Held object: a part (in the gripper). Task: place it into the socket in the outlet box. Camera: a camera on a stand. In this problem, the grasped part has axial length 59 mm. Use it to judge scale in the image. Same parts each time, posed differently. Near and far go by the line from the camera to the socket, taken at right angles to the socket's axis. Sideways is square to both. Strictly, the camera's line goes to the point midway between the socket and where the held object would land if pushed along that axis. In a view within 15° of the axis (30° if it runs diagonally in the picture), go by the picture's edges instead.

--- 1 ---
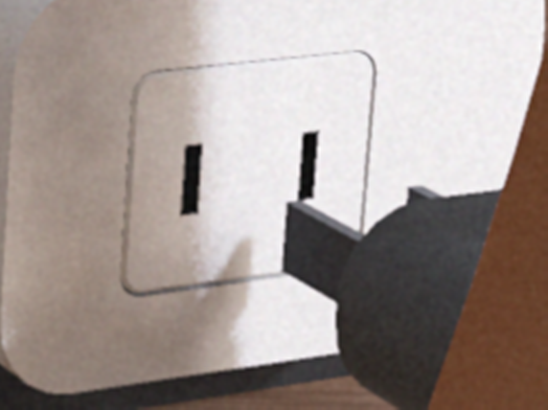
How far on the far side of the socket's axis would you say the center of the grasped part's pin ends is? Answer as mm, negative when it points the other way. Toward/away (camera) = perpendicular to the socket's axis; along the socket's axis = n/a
0.0
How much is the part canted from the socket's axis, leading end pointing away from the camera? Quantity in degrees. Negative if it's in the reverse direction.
0
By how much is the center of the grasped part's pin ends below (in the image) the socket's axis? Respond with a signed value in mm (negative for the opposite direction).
0.0
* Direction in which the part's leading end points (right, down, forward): [-0.44, -0.22, 0.87]

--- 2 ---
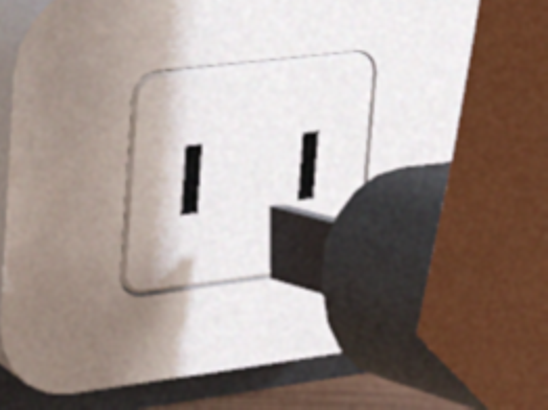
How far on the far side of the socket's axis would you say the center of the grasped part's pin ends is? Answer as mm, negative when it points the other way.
-4.6
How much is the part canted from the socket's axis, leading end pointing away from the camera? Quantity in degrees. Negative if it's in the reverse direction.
5
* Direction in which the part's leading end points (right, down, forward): [-0.44, -0.06, 0.90]

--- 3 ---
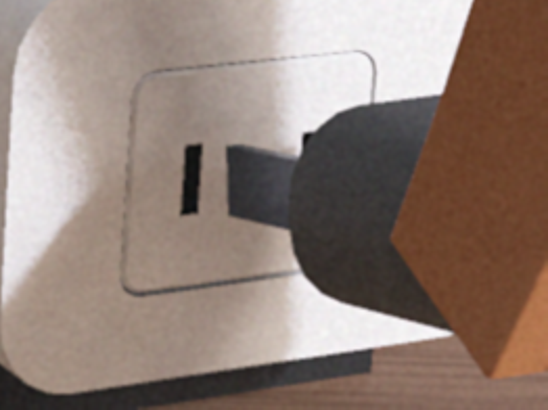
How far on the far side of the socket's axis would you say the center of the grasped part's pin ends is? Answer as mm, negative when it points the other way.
-1.0
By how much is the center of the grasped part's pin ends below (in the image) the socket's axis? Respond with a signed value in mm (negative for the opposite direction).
-1.7
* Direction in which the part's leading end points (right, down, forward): [-0.50, -0.05, 0.86]

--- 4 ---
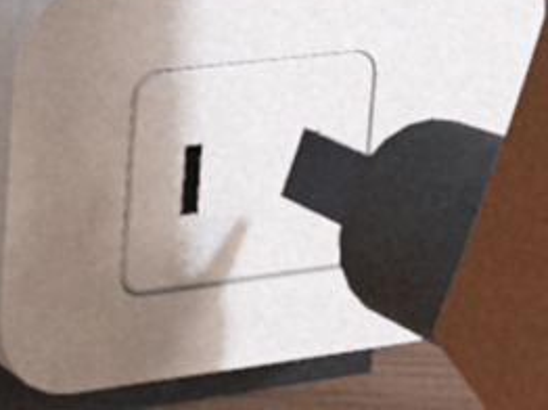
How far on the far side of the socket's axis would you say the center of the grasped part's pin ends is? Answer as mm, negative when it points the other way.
-2.8
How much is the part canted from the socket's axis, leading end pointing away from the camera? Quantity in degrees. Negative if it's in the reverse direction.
2
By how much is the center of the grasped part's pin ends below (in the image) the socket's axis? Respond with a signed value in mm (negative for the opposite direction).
-3.8
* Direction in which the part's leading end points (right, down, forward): [-0.43, -0.19, 0.88]

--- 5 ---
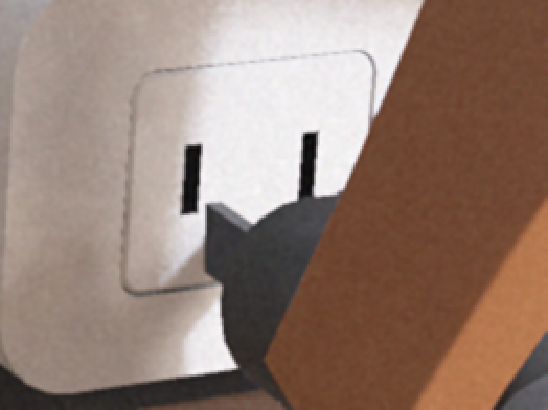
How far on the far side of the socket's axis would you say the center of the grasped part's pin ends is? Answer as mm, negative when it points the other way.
-3.1
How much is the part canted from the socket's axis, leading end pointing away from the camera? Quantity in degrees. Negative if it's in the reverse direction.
8
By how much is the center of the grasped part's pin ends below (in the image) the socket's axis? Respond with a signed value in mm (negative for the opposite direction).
3.2
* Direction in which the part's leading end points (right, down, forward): [-0.31, -0.20, 0.93]

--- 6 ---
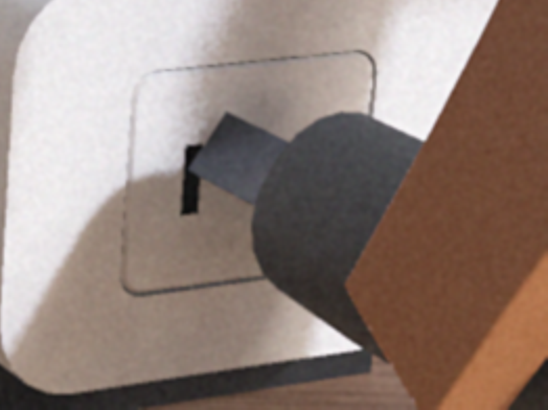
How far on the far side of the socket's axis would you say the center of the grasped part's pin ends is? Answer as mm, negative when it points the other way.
0.1
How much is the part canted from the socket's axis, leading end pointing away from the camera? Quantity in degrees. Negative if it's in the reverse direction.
-2
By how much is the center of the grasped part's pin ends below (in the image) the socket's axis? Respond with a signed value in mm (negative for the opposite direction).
0.1
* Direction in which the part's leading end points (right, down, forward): [-0.48, -0.22, 0.85]

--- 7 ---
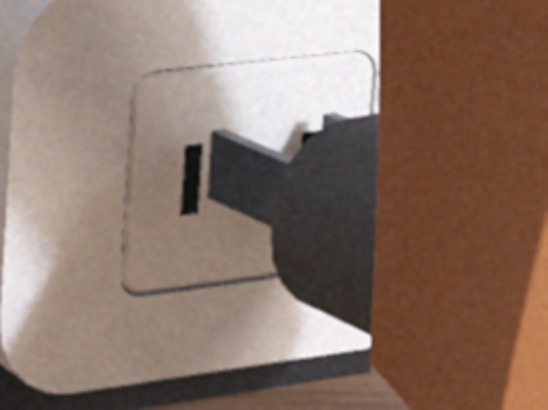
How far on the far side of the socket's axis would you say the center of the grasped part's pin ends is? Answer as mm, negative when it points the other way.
-1.3
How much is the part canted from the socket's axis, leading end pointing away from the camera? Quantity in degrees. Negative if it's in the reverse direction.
-4
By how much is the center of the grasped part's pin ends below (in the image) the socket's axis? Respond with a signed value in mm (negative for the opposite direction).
-2.4
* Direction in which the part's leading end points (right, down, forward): [-0.51, -0.20, 0.84]
